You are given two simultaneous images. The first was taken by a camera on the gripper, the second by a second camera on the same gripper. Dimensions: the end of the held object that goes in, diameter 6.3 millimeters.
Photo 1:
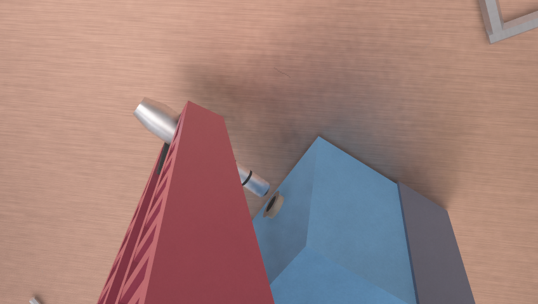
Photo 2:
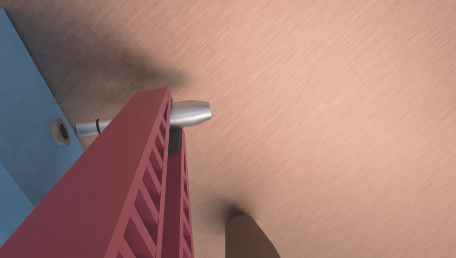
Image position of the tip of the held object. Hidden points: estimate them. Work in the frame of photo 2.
(76, 129)
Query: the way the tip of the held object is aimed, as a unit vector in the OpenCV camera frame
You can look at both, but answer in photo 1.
[0.78, 0.55, 0.29]
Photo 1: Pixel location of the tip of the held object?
(266, 191)
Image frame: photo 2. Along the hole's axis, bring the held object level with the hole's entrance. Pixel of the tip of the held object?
(66, 132)
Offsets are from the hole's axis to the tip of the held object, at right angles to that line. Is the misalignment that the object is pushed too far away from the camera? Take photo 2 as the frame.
Yes
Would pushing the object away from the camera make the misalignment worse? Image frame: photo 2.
Yes
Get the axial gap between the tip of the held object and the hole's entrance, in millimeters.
3.9
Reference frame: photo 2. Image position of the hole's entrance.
(63, 131)
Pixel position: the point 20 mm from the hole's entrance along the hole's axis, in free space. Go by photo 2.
(112, 116)
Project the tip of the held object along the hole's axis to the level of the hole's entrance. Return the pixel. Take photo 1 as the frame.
(275, 196)
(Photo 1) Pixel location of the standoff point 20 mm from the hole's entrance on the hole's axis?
(224, 177)
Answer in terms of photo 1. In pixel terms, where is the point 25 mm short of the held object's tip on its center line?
(211, 154)
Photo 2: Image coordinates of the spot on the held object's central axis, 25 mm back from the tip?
(137, 120)
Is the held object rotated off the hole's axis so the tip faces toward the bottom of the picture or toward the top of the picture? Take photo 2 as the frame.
up
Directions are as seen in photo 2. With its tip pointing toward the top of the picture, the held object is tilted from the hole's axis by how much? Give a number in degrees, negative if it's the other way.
9.3
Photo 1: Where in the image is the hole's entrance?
(271, 204)
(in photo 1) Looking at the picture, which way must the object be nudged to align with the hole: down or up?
Down
